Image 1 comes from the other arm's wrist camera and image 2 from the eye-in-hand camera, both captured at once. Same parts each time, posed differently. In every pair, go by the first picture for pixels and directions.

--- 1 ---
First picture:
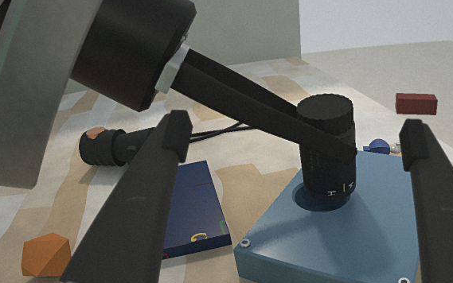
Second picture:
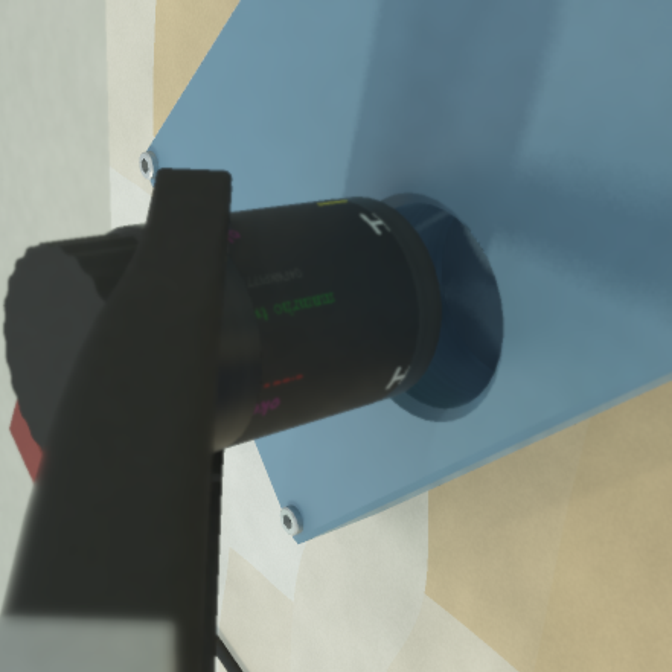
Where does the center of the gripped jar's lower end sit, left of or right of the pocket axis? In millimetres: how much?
right, 6.4 mm

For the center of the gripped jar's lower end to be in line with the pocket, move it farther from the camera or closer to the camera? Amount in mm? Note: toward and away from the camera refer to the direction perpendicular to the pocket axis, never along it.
closer, 1.9 mm

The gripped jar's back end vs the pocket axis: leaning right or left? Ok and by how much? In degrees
left, 3.0°

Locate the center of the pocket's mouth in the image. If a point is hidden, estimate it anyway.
(321, 194)

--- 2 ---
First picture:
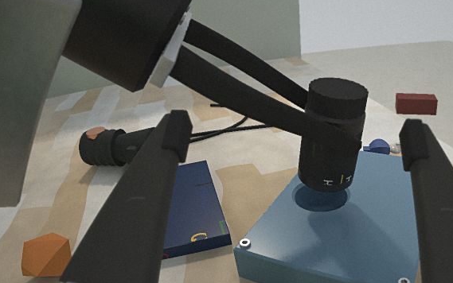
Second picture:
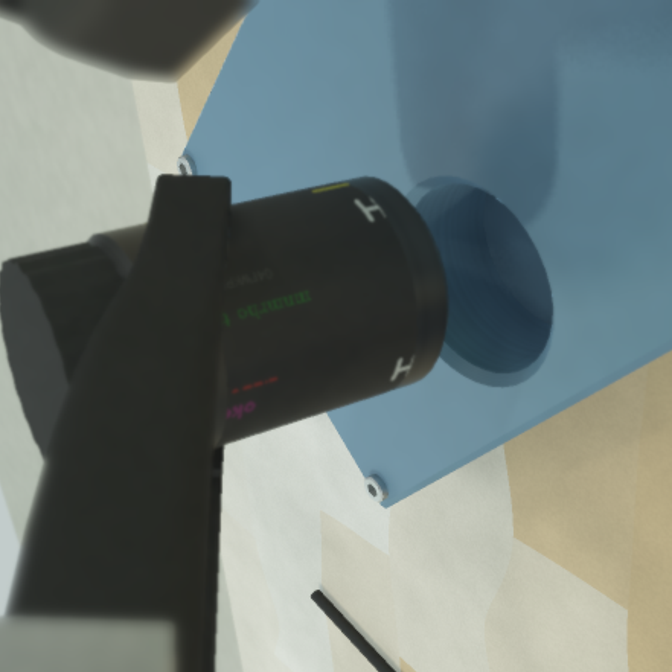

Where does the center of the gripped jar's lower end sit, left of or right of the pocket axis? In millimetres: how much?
right, 2.8 mm

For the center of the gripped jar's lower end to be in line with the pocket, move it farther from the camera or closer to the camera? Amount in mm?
farther, 8.2 mm

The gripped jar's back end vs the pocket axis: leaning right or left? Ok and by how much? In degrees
right, 7.9°

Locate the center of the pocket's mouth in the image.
(321, 194)

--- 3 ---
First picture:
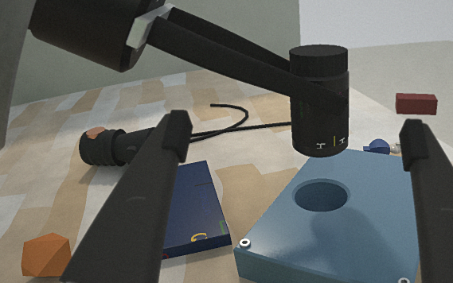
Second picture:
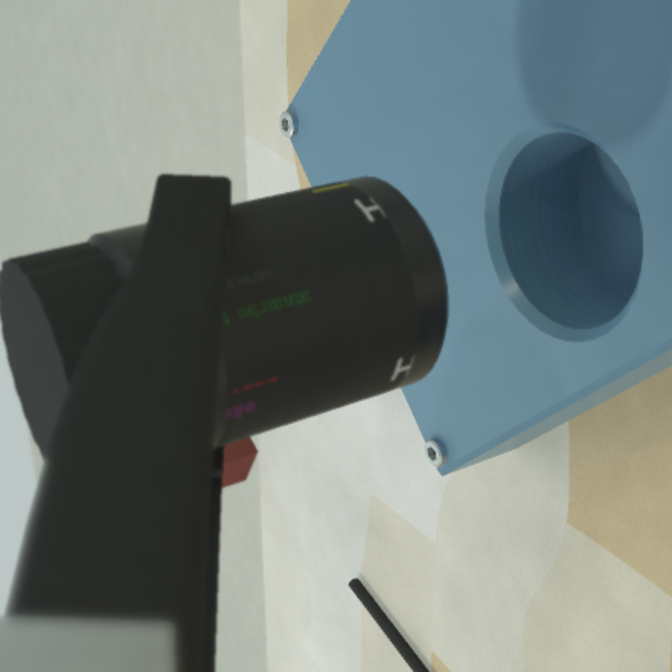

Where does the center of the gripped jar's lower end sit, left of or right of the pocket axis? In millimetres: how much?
0.0 mm

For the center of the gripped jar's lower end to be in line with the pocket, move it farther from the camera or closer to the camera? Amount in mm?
0.0 mm

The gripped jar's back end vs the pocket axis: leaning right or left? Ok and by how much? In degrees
0.0°

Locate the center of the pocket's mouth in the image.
(321, 194)

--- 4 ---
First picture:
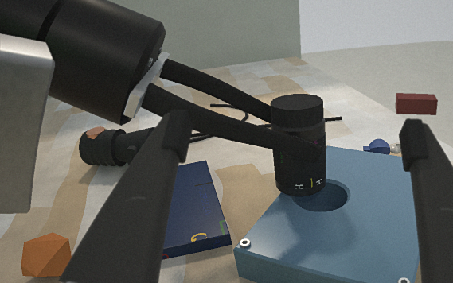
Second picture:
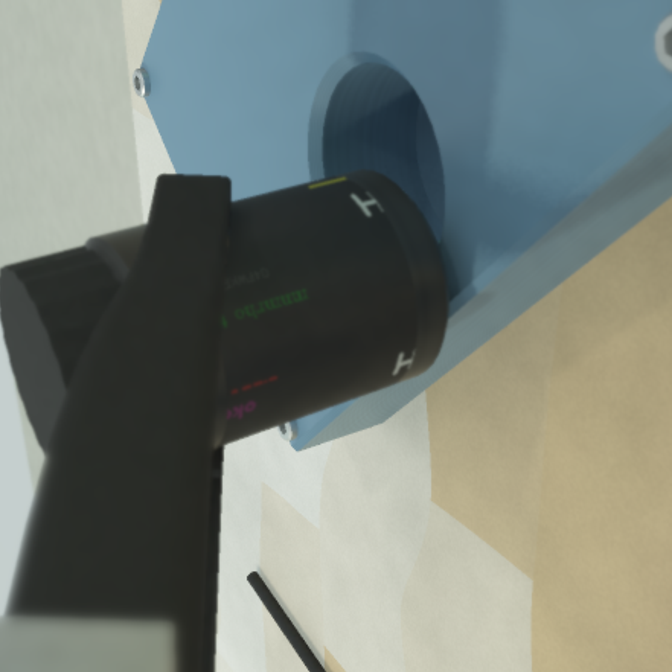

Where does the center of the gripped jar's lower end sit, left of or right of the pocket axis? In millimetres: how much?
left, 14.1 mm

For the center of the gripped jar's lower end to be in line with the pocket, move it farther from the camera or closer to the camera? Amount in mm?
closer, 9.9 mm

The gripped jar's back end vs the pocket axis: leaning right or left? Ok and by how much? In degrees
left, 0.4°

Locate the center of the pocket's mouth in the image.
(321, 194)

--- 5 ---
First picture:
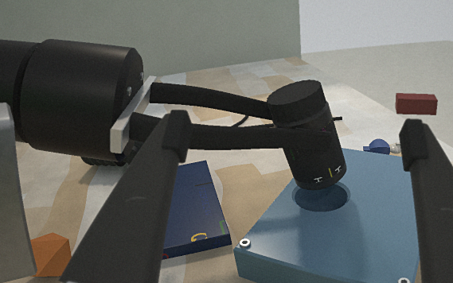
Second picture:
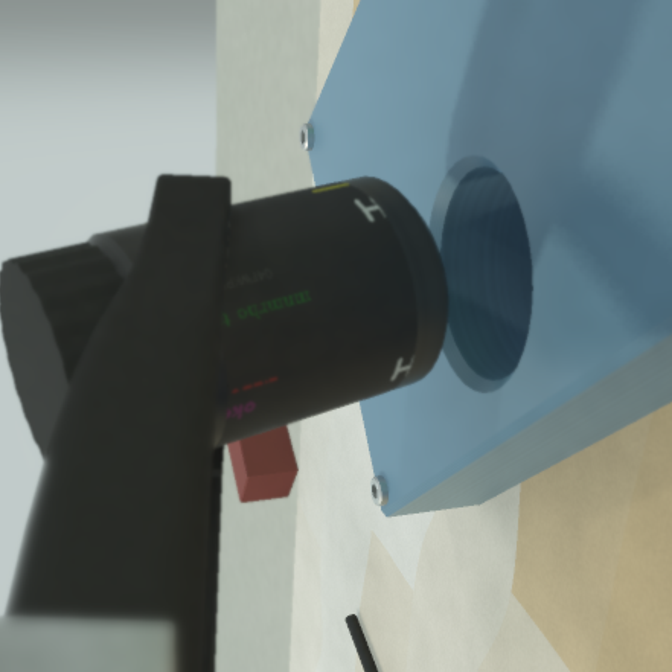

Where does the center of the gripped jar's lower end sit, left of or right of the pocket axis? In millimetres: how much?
right, 0.4 mm

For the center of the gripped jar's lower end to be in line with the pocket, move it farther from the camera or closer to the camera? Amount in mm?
farther, 0.1 mm

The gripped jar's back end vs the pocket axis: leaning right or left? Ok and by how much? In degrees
left, 14.7°

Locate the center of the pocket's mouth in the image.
(321, 194)

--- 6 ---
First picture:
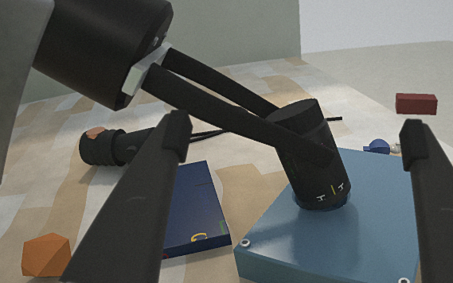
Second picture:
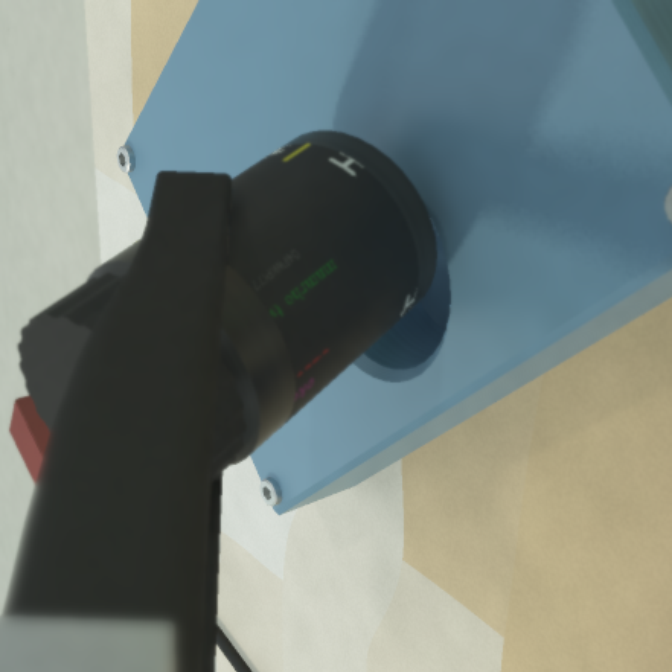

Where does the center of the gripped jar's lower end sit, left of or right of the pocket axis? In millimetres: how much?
right, 3.3 mm

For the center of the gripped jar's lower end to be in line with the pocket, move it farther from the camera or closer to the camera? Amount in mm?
farther, 12.0 mm

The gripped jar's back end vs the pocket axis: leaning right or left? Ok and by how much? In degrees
left, 19.3°

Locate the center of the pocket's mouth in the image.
(321, 194)
